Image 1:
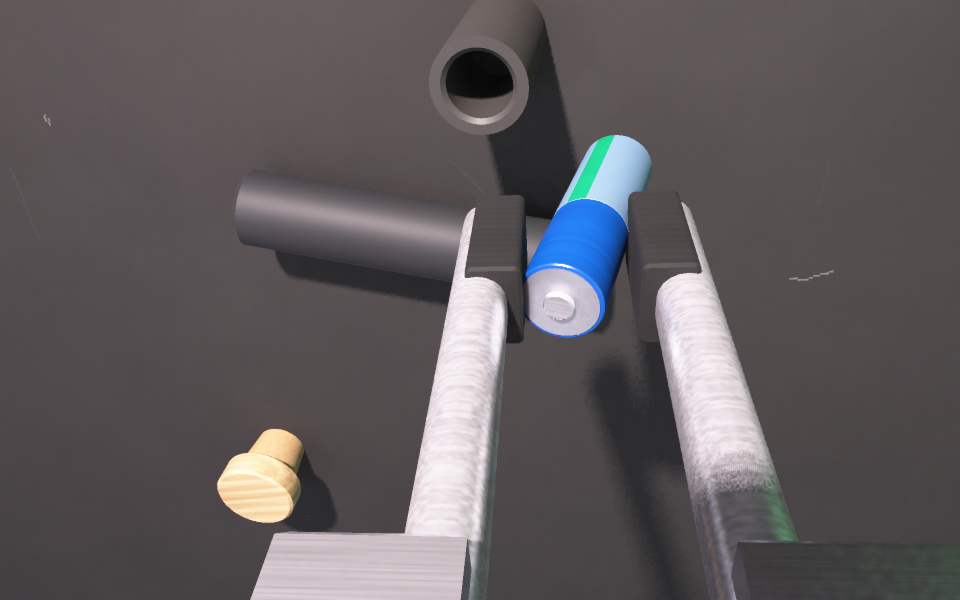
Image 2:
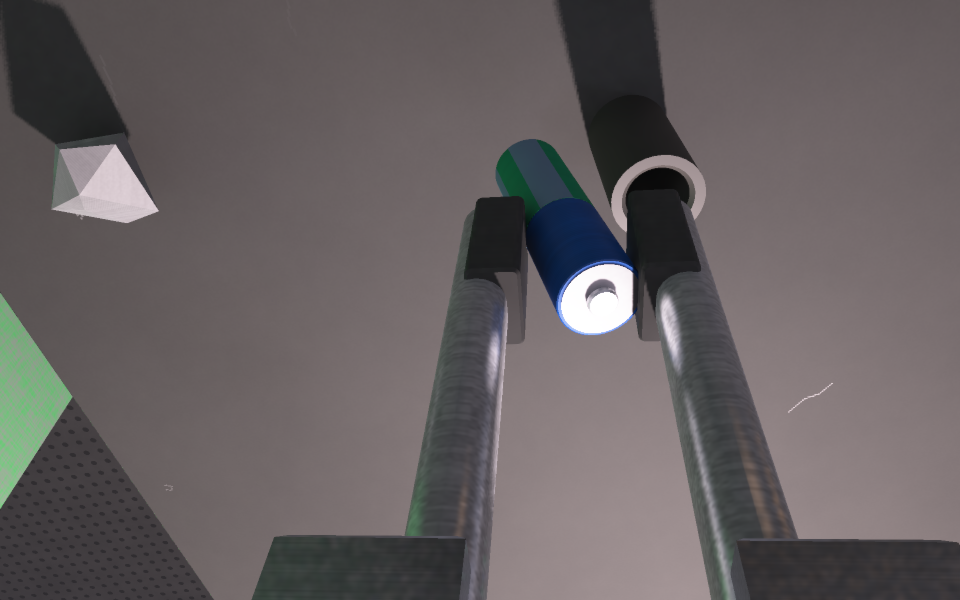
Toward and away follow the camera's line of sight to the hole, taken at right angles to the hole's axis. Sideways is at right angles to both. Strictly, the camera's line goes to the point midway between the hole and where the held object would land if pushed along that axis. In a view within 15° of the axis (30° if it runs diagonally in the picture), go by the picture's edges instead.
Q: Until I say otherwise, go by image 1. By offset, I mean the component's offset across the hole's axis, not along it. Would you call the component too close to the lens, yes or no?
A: No
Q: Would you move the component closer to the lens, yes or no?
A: Yes
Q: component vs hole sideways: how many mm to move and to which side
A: 32.6 mm, left
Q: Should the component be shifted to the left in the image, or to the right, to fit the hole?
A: It should be shifted to the left.
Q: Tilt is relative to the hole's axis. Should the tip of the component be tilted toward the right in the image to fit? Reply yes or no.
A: no
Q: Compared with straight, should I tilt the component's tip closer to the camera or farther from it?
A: Farther from the camera.
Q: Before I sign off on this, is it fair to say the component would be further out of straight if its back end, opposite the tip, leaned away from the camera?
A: Yes
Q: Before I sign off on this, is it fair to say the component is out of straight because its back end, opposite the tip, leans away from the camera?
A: Yes
